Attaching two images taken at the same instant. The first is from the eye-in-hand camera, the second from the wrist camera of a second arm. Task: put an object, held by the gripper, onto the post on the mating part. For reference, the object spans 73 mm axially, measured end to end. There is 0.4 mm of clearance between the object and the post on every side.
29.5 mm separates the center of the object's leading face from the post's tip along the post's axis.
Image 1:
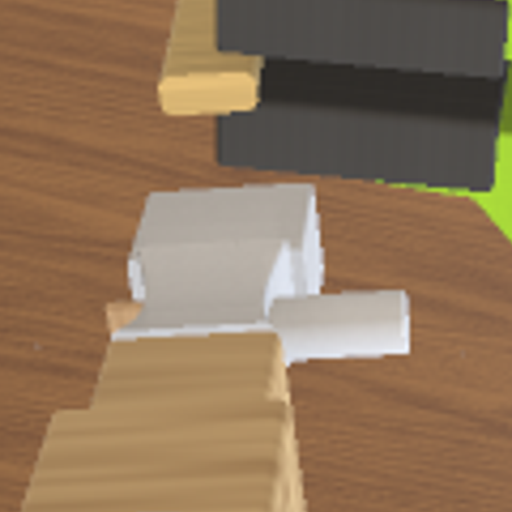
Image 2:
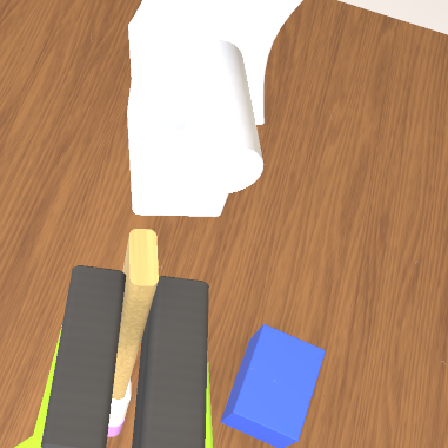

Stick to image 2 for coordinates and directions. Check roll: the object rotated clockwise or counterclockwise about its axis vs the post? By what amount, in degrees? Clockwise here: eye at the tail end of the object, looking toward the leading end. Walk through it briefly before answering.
Across its leading end, its midline runs from (129, 159) to (213, 162)
Matched to the post, that would run from (129, 159) to (213, 163)
So it's rolled about 1° counterclockwise
Answer: counterclockwise, 1°
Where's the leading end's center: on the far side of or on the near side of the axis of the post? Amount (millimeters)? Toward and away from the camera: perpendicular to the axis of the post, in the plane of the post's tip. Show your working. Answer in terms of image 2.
Image 2: leading end at (171, 161), post at (143, 256)
Image 1: leading end at (236, 232), post at (208, 94)
Let g be the gap along the axis, d the offset away from image 2's camera, and s the offset to the right in image 2
s ≈ 0.7 mm
In image 2 it looks 10.9 mm out along the axis: 0.51 g + 0.86 d - 0.01 s = 10.9
In image 1 it looks 4.7 mm across the axis (right is positive): -1.0 d - 0.05 s = 4.7
Solving: g = 29.4 mm, d = -4.7 mm
Answer: near side, 4.7 mm
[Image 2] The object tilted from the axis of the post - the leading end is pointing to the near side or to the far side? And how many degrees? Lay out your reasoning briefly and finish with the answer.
Leading end at (171, 161)
10 mm back along its center line: (188, 92)
If it were straight, that would be at (187, 95)
The difference has a component of 3.4 px to the far side
At about 7.69 px/mm, that's 3.4 / 7.69 = 0.4 mm
Its tail end leans asin(0.4 / 10) = 2° that way, so its leading end points to the near side
Answer: near side, 2°
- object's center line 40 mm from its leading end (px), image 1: (179, 490)
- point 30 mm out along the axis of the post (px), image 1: (183, 234)
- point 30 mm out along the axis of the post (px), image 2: (173, 124)
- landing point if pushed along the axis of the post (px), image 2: (141, 284)
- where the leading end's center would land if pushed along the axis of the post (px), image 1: (254, 94)
